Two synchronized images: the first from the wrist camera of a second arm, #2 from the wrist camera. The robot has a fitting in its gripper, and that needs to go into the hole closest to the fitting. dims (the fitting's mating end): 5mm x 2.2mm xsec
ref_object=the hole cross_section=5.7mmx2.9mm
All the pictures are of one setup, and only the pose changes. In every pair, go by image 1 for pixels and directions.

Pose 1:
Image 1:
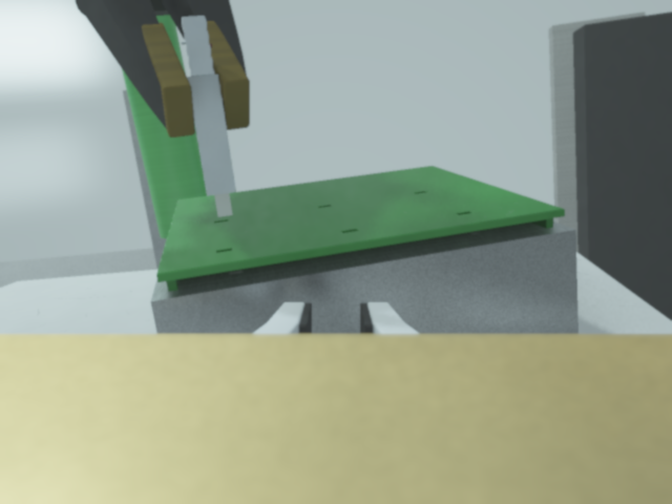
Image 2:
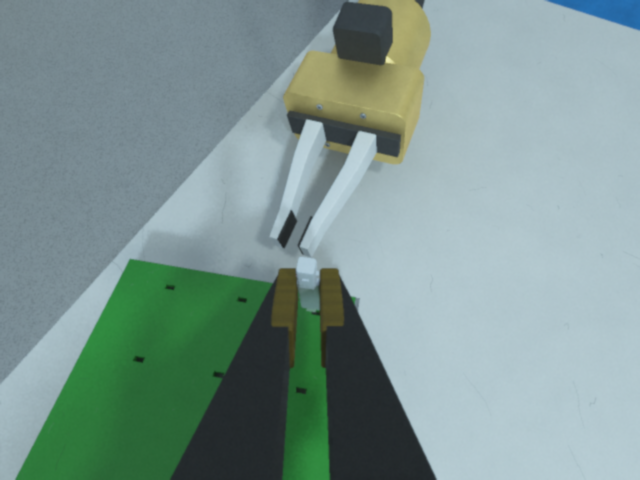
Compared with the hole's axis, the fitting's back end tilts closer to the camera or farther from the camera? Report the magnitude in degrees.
Farther, 6°

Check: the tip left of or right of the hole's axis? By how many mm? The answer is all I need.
Right, 2.3 mm
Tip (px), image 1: (225, 215)

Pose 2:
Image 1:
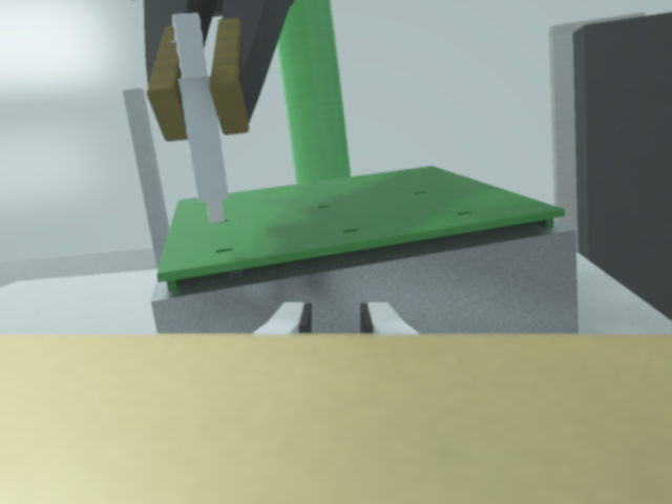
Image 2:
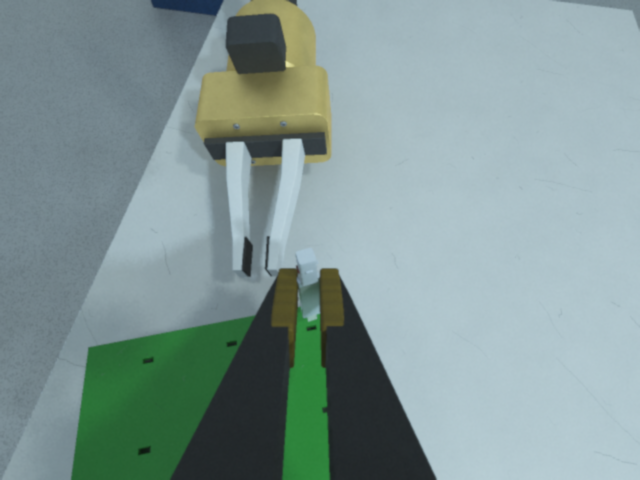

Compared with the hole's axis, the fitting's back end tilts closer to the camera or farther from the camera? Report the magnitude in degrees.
Closer, 2°

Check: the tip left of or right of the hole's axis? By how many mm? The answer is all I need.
Left, 0.8 mm
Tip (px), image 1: (216, 221)

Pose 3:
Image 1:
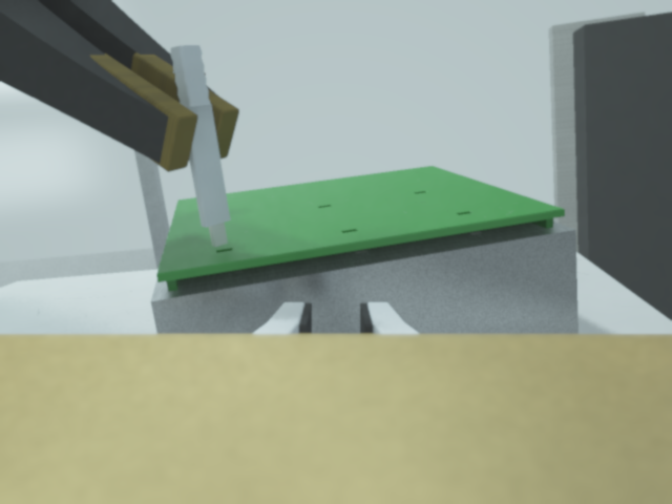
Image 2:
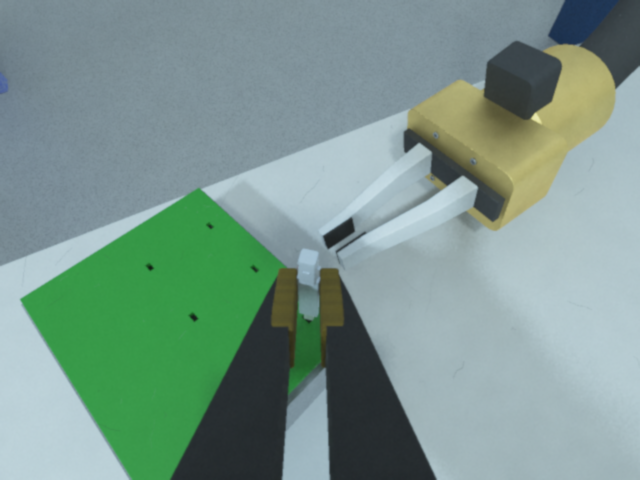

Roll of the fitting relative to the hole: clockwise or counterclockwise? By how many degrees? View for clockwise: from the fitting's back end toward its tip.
Counterclockwise, 31°

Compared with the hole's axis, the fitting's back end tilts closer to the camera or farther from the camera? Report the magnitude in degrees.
0°

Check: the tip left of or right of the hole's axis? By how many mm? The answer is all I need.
Left, 1.1 mm

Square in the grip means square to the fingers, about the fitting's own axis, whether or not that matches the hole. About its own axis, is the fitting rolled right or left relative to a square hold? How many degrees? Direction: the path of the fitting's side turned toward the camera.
Left, 14°
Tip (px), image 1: (220, 244)

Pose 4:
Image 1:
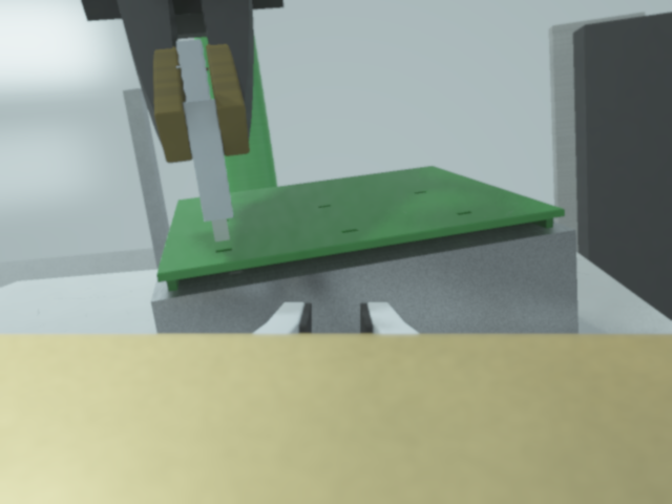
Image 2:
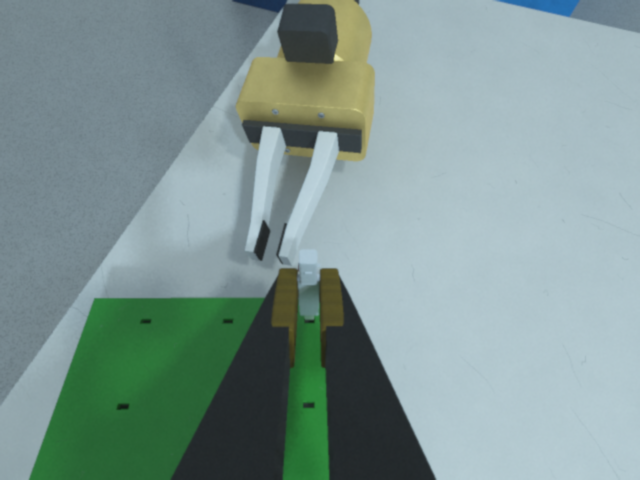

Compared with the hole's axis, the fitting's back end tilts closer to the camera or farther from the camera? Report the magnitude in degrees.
0°

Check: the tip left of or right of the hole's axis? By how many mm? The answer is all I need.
0.0 mm
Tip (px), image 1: (222, 240)

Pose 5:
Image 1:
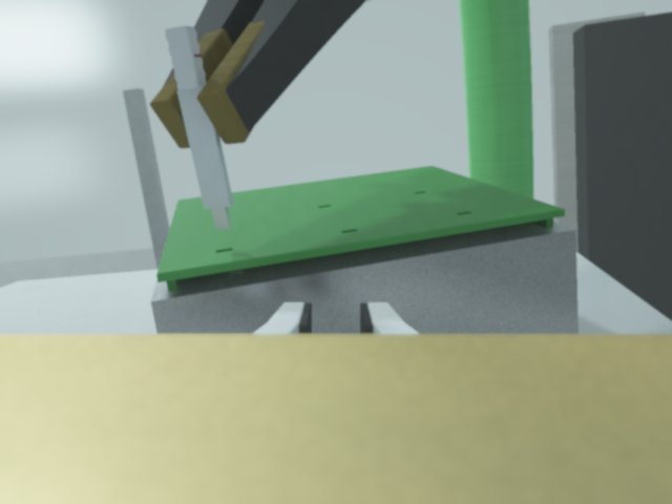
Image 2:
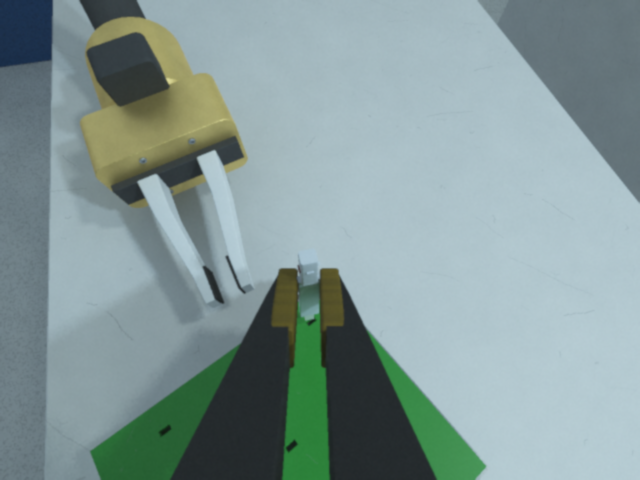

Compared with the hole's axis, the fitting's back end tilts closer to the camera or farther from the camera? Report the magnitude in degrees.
0°

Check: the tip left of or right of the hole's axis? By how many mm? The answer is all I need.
Right, 1.2 mm
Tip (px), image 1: (224, 228)
